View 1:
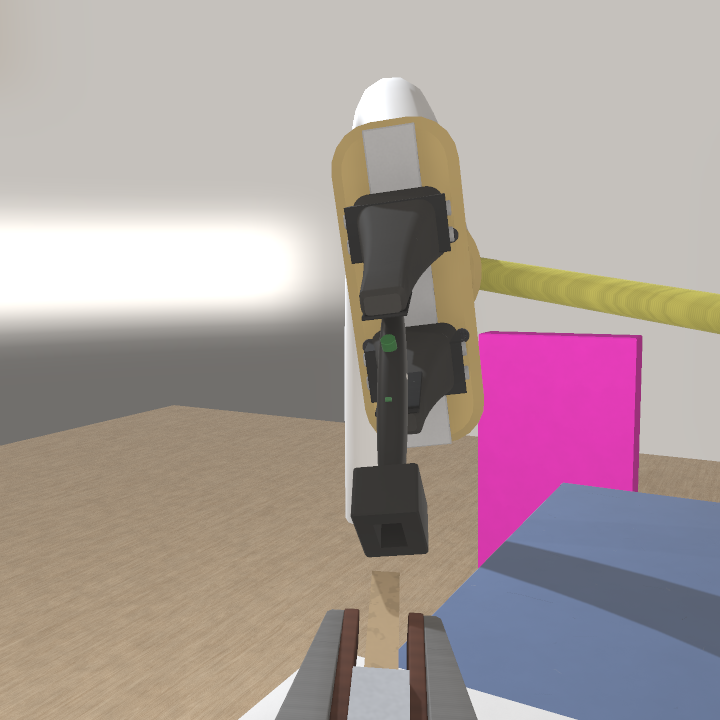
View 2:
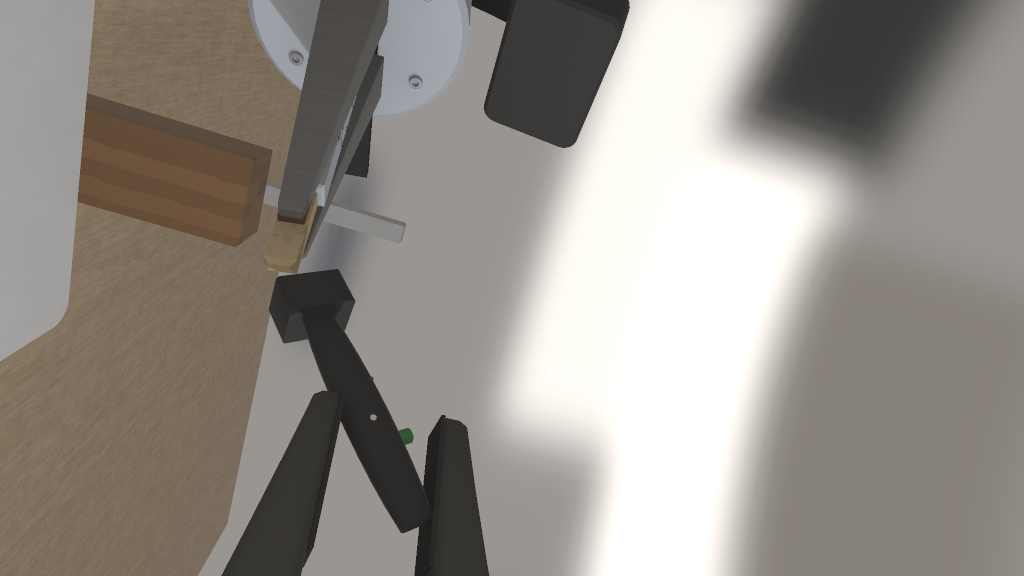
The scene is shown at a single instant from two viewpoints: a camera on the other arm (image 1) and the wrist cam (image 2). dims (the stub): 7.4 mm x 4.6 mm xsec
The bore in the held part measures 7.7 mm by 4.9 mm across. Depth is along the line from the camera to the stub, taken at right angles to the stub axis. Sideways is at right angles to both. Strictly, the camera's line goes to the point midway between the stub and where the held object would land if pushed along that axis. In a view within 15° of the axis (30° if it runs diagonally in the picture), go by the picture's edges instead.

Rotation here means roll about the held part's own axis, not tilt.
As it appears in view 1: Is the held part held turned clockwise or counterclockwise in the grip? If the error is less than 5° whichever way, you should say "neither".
neither
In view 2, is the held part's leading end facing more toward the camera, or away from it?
away
